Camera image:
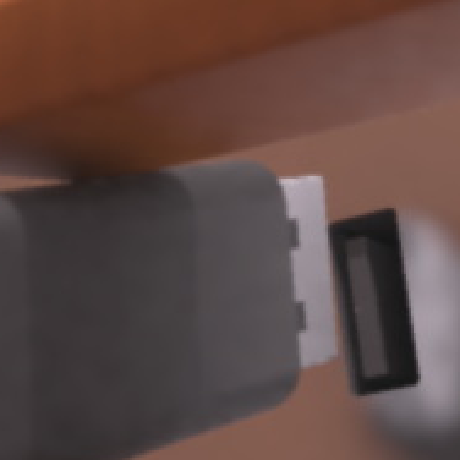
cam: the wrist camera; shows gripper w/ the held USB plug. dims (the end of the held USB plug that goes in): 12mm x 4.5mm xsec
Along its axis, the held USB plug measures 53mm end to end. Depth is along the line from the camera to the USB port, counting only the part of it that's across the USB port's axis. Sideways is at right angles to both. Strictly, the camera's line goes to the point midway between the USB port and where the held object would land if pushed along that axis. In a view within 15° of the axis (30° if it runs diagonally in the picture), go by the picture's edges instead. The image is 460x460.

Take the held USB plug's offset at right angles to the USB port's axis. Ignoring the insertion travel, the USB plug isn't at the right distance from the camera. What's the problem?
It's too far from the camera.
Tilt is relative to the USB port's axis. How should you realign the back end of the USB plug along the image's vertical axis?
Tilt it up
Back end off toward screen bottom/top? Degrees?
Toward screen bottom, 12°
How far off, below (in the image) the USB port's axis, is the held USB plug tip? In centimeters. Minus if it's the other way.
-0.05
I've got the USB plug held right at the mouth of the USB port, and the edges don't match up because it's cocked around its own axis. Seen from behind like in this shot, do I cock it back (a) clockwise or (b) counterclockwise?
b
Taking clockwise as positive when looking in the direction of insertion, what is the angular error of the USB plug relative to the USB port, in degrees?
8°
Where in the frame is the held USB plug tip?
(298, 270)
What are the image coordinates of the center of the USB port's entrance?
(373, 302)
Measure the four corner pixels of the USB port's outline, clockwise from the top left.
(326, 223), (395, 206), (421, 384), (350, 398)
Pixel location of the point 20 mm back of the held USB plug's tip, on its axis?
(160, 302)
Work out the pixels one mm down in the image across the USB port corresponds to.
15.0
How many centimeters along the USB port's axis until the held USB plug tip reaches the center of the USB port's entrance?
0.74 cm
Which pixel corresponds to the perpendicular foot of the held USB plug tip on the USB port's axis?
(332, 289)
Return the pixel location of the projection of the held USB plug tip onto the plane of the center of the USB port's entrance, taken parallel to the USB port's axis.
(340, 283)
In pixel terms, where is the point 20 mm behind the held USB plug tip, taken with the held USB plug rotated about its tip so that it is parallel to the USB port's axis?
(165, 226)
